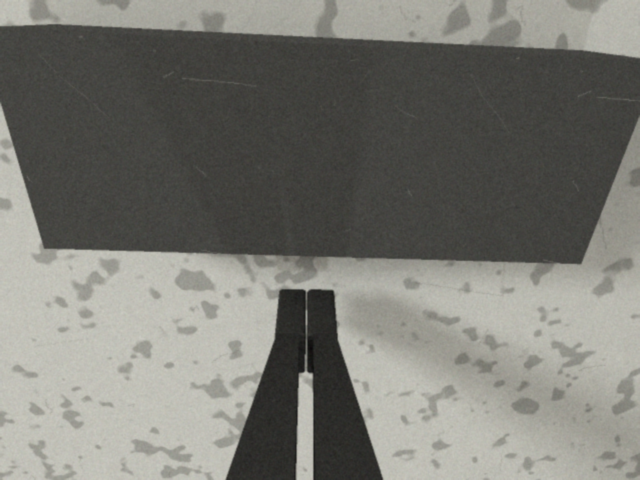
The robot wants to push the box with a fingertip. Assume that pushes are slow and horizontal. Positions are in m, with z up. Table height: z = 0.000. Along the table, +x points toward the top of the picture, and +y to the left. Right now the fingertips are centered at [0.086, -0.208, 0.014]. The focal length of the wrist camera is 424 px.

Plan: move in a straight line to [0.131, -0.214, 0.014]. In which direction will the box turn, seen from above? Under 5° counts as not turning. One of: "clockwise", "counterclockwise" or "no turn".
no turn
